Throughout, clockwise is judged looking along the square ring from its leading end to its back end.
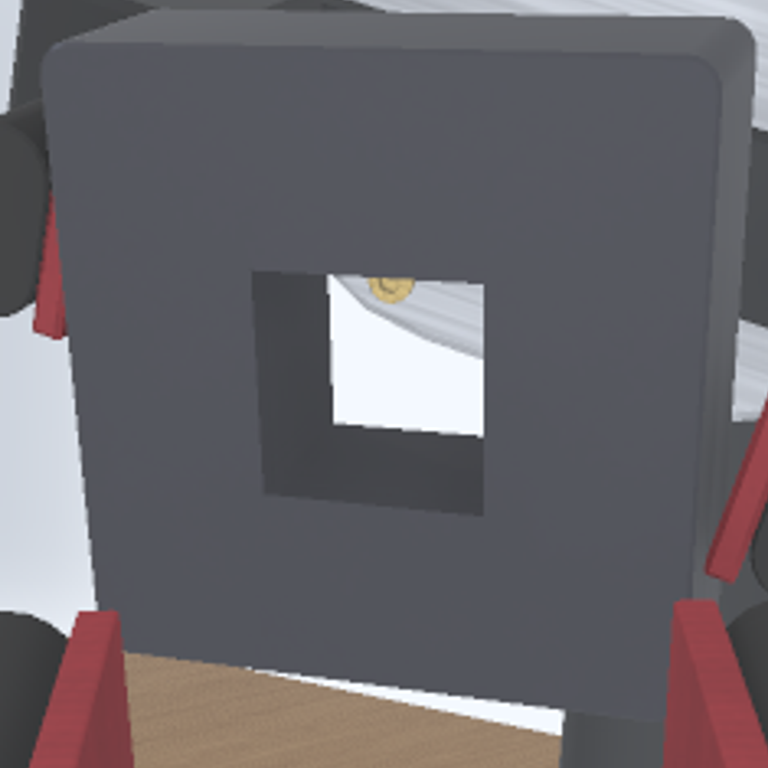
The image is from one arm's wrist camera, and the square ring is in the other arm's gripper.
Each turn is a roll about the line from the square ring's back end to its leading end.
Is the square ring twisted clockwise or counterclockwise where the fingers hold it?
counterclockwise

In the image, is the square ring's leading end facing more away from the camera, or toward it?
toward
